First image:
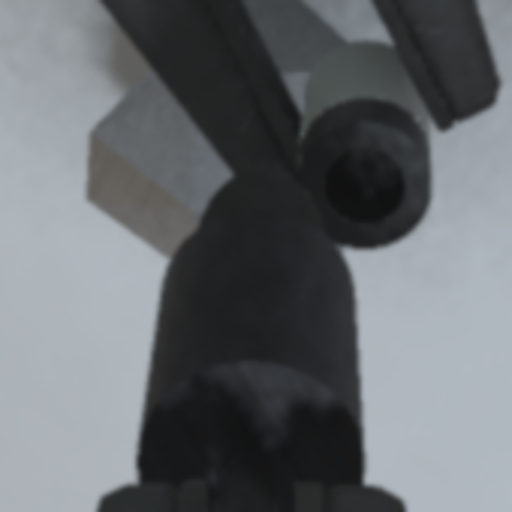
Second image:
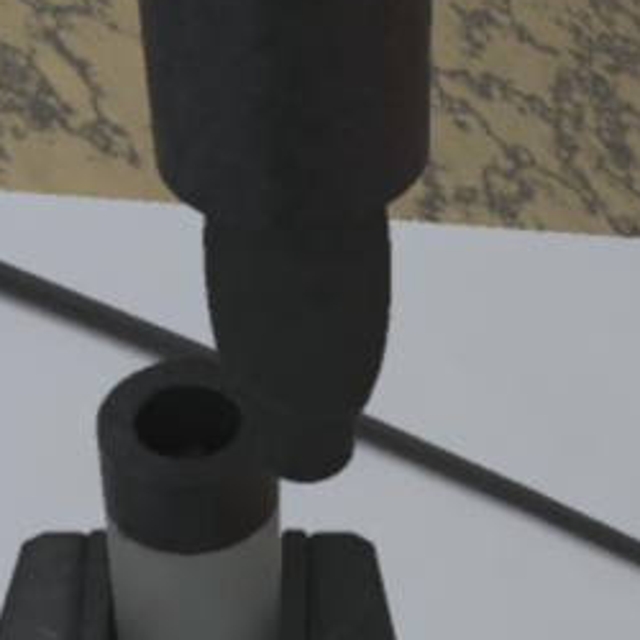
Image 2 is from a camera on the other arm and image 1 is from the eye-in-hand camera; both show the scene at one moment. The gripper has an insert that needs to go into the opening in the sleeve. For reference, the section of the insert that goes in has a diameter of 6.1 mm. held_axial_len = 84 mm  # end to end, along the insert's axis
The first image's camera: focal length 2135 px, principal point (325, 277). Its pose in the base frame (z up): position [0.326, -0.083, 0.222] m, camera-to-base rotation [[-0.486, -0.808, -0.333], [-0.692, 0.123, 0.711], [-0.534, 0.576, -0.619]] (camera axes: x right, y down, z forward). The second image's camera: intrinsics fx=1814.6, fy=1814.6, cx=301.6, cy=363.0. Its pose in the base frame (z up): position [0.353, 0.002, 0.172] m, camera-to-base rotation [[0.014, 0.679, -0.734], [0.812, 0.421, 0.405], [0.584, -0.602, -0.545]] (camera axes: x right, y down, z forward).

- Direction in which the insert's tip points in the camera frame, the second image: [0.04, 0.75, 0.66]
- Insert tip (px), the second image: (306, 451)
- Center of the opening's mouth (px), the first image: (364, 187)

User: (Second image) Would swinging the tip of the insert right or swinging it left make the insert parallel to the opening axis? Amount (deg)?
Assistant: 2.0 degrees left

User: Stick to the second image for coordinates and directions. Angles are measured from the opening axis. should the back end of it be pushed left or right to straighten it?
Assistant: right
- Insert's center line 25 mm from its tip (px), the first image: (257, 310)
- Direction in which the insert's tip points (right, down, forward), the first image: [-0.01, -0.40, 0.92]
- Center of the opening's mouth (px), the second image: (187, 419)
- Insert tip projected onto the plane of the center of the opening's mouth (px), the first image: (263, 187)

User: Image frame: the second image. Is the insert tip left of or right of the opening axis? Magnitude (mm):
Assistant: 8 mm right
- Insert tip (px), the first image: (263, 192)
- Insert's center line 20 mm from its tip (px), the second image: (294, 193)
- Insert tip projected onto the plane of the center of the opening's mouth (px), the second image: (306, 464)
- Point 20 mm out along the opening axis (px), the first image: (362, 280)
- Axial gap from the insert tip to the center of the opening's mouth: 1 mm

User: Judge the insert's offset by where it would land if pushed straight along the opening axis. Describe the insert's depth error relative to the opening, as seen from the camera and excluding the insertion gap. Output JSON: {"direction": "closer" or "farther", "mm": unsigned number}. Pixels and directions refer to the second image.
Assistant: {"direction": "closer", "mm": 4}

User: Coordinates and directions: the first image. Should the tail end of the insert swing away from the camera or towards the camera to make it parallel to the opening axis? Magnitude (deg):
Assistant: 0.8 degrees away
